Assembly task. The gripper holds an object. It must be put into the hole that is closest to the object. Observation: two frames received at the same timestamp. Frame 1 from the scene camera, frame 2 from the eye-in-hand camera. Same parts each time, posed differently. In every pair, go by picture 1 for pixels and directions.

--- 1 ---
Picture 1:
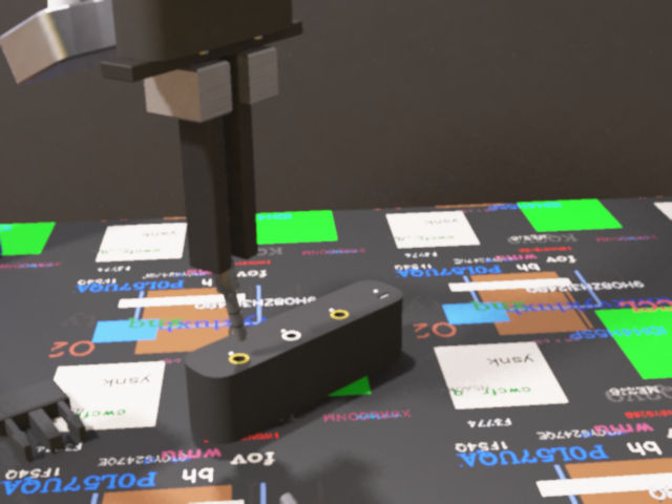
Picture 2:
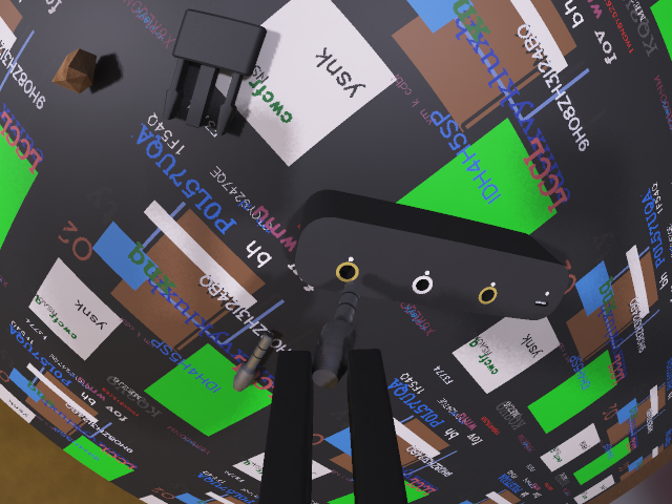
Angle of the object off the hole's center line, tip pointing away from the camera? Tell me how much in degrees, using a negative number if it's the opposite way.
+8.7

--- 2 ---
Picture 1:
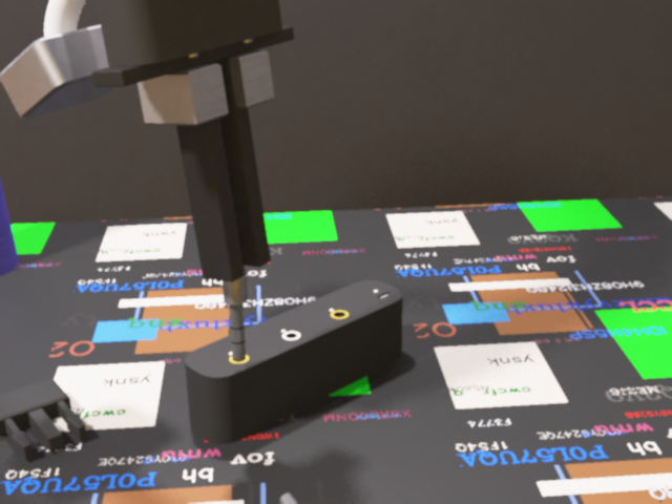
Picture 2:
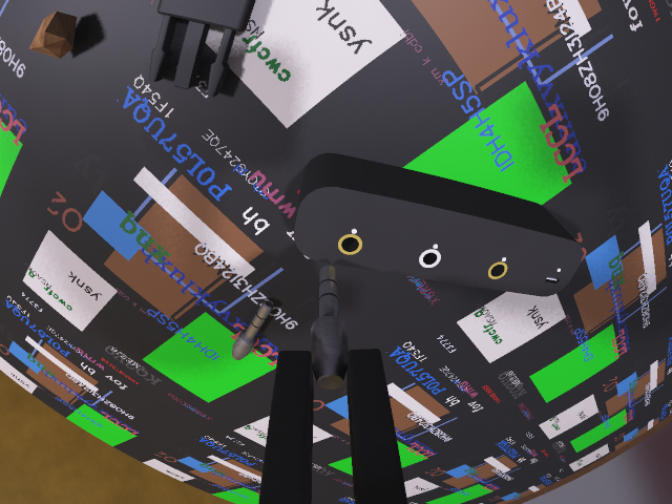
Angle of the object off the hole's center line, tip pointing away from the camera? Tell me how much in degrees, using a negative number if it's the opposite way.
-0.3

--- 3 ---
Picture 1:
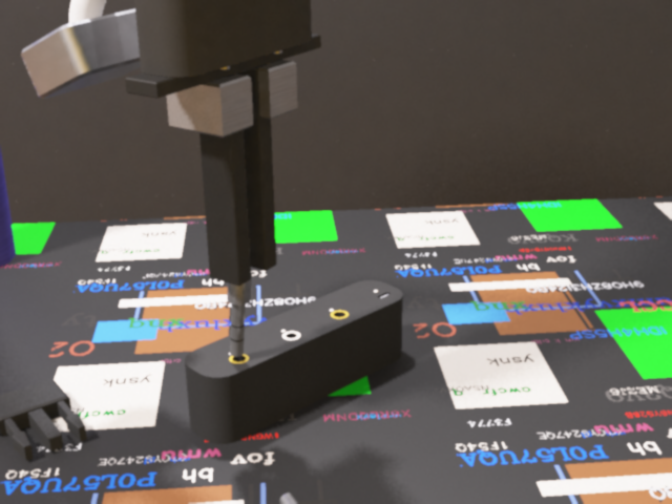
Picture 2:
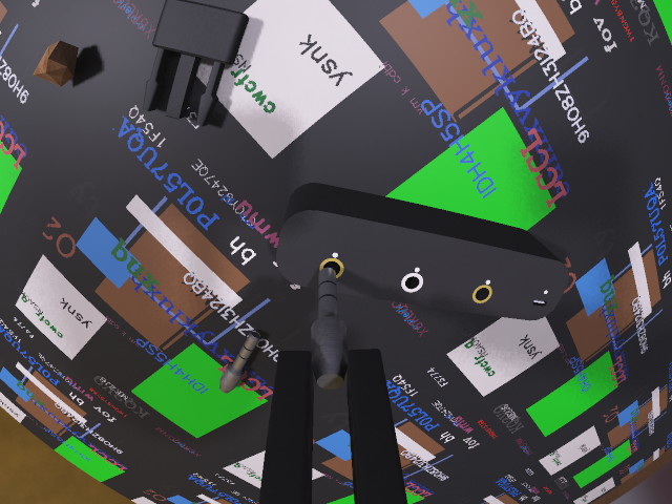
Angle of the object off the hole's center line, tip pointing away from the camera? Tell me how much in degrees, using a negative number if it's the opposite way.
+4.0

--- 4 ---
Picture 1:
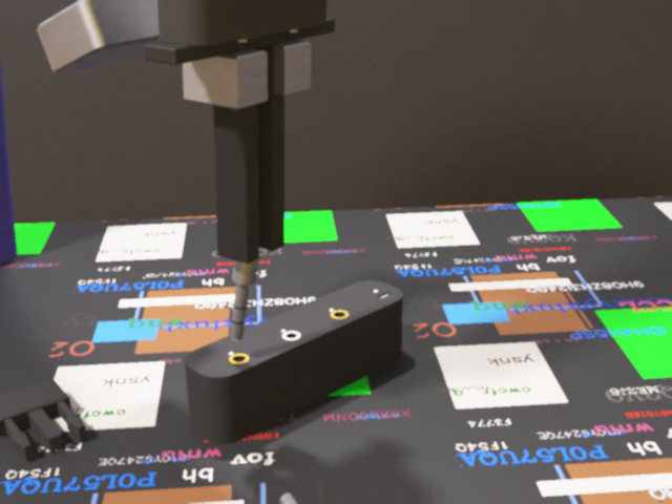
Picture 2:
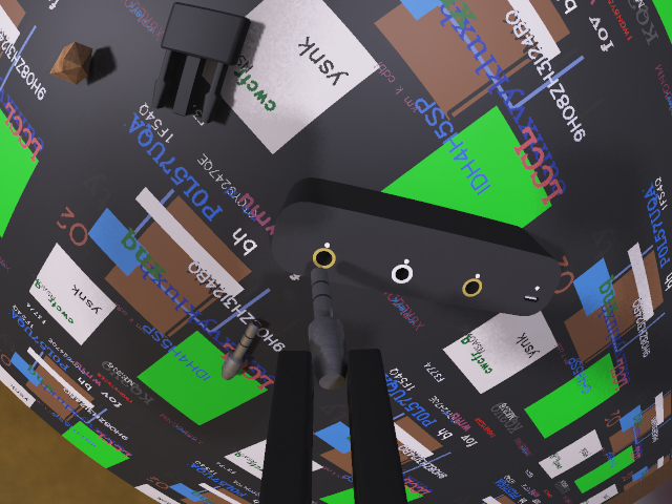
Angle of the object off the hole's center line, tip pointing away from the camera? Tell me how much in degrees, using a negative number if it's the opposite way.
-0.9
